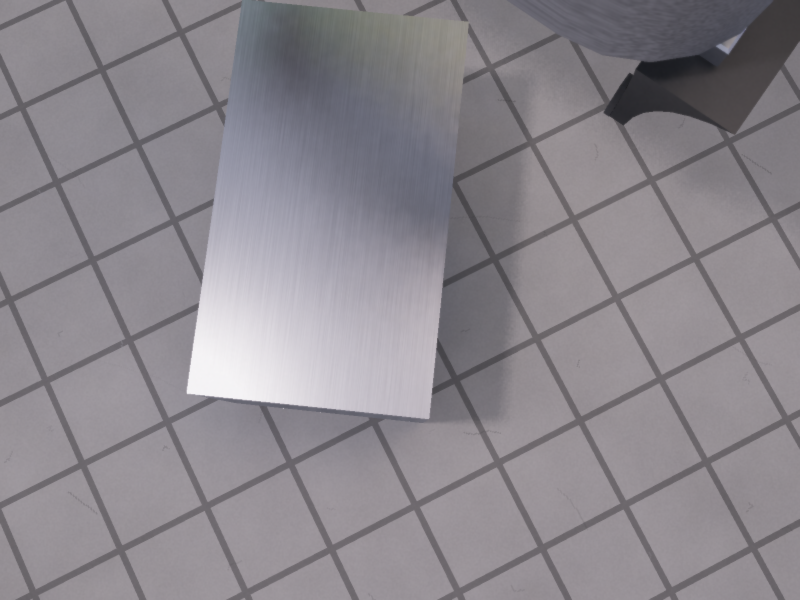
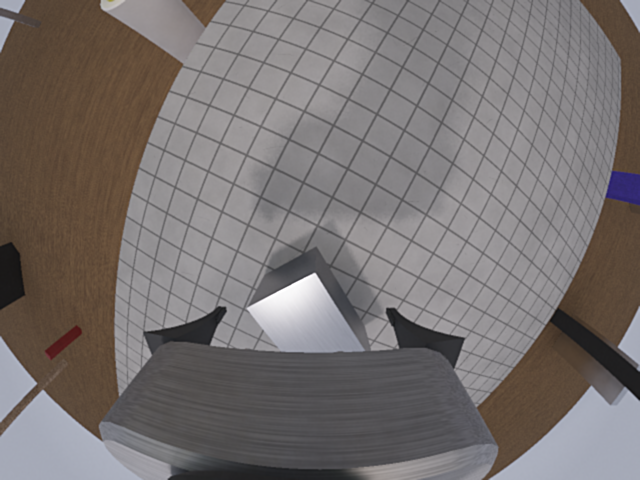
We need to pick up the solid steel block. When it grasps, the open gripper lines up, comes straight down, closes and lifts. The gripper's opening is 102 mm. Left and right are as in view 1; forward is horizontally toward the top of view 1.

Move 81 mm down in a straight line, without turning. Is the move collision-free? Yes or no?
Yes
